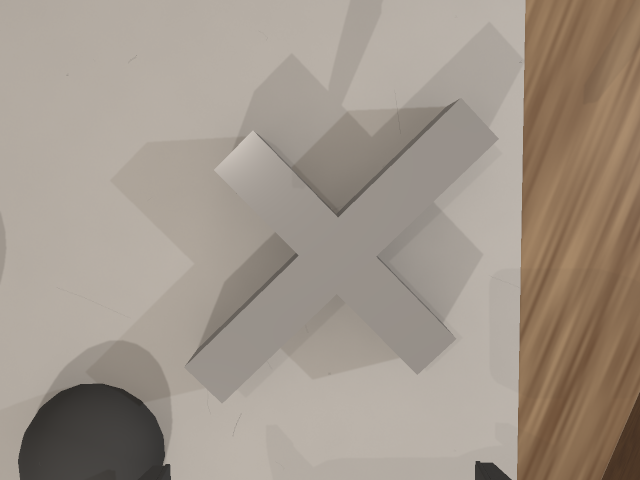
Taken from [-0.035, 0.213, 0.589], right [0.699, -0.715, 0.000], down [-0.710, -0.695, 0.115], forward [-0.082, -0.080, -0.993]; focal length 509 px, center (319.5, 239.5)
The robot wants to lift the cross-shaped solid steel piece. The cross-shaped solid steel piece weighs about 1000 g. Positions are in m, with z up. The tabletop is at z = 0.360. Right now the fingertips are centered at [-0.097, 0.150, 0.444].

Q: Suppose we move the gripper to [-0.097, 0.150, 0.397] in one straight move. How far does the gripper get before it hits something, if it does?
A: All the way
